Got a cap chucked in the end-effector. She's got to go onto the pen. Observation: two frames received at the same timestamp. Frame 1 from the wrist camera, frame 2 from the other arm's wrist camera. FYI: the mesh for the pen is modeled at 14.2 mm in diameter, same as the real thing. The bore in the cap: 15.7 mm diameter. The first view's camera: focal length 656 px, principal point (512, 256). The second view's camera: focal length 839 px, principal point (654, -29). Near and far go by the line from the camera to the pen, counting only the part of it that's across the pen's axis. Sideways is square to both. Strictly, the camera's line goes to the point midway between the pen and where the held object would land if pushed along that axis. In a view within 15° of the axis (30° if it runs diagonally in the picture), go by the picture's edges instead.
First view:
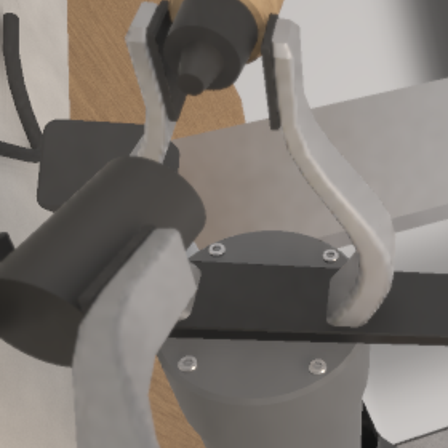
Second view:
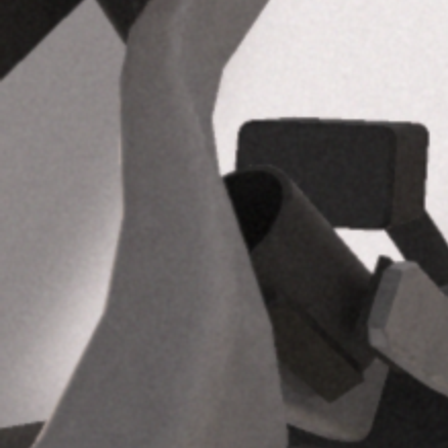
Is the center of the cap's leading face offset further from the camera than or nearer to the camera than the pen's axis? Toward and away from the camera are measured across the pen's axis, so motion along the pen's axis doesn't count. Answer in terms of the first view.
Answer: further
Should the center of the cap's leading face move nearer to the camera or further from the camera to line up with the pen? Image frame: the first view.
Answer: nearer
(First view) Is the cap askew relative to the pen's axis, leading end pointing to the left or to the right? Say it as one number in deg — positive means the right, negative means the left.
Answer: 13
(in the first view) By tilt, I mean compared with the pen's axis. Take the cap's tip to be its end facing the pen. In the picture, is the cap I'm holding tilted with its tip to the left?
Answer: No
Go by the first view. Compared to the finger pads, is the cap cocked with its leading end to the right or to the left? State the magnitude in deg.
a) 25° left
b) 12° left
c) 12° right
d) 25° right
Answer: c
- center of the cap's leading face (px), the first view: (155, 199)
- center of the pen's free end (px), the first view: (190, 84)
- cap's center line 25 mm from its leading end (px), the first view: (61, 302)
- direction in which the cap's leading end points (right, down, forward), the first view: [0.13, -0.65, 0.74]
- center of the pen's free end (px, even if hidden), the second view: (199, 67)
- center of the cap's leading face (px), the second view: (223, 222)
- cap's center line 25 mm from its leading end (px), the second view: (321, 318)
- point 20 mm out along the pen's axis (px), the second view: (247, 167)
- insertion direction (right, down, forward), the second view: [-0.03, -0.80, -0.60]
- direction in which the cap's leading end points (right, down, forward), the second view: [-0.24, -0.74, -0.62]
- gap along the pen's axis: 12.3 mm
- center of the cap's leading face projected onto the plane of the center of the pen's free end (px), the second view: (188, 157)
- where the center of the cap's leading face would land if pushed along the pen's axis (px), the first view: (175, 155)
